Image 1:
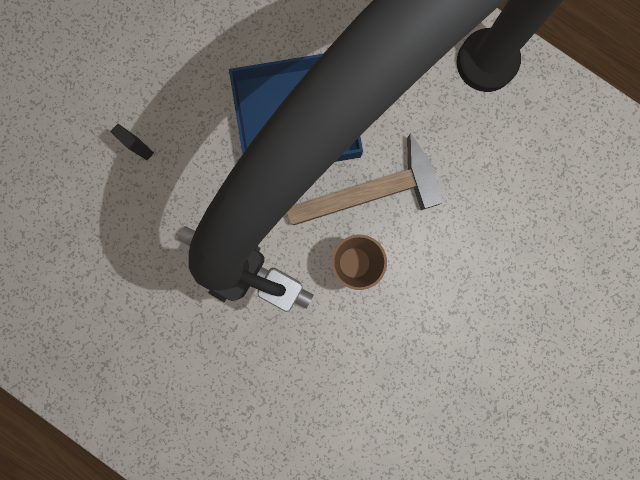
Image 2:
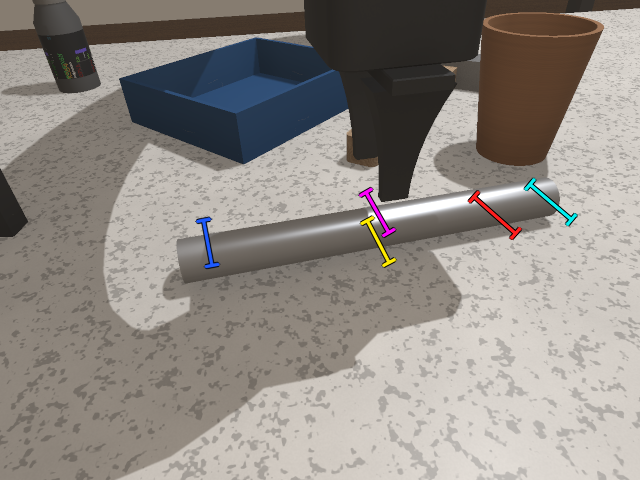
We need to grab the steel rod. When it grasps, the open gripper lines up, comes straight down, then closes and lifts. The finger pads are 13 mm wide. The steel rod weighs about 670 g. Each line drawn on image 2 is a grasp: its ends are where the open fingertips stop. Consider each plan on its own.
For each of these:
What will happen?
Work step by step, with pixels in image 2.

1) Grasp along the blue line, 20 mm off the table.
Open fingertips: [203, 220] and [212, 265]
Way in: clear.
The fingers overlap it by 3 mm from their tips.
They meet a corner or a slope.
That's too steep for friction to hold.
Answer: It slips out of the fingers as they lift.

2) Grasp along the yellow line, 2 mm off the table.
Open fingertips: [367, 220] and [389, 262]
Way in: clear.
The fingers overlap it by 21 mm from their tips.
Width at the pads: 22 mm
Once gripped, the pads press on it head-on.
Weight: about 670 g
Center of mass: [377, 226], 1 mm horizontally from the middle of where it's gripped
The pads can hold that.
Answer: It's held firmly, and lifts cleanly.
